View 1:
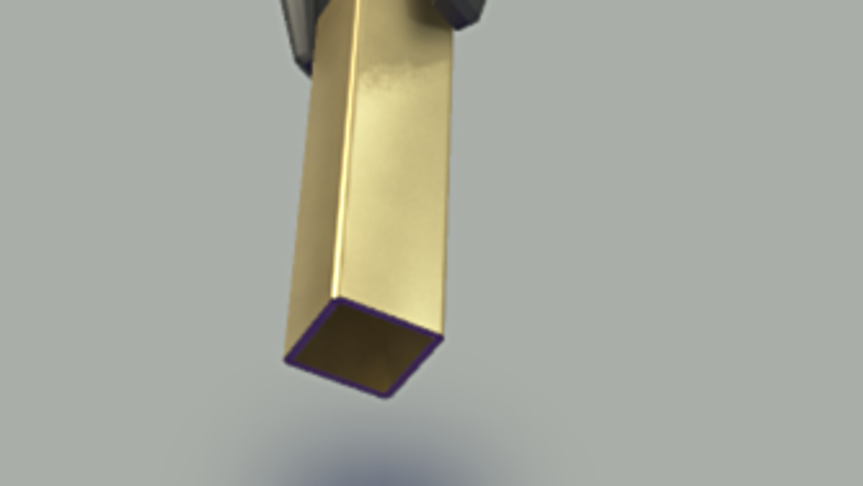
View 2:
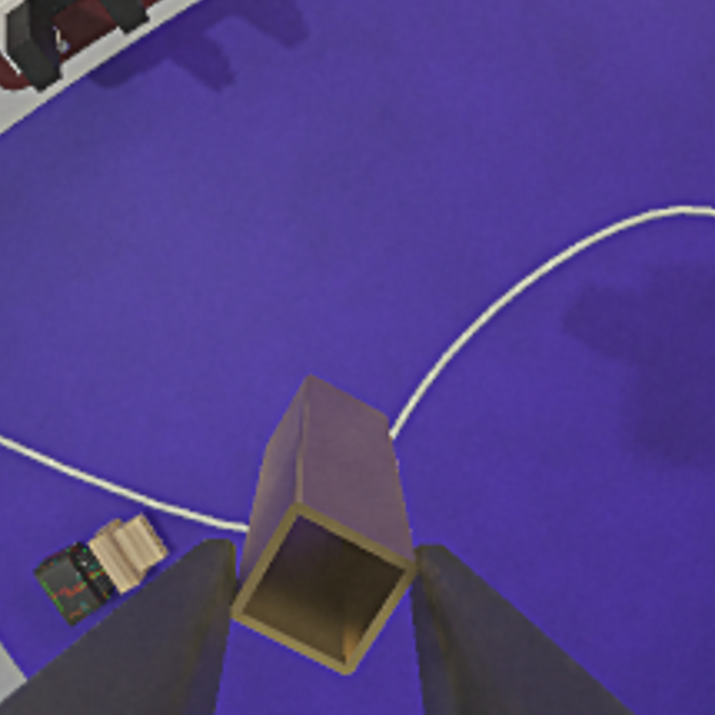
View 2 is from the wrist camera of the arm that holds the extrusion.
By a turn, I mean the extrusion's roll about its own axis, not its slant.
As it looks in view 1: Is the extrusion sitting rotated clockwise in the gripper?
no

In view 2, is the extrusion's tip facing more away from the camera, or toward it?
away

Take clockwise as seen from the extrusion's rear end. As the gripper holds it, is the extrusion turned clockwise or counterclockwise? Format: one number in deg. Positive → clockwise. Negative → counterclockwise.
28

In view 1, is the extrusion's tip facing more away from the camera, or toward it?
toward

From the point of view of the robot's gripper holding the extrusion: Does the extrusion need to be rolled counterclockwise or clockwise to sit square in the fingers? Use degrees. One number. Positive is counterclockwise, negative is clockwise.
28

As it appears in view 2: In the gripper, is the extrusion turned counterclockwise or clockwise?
clockwise
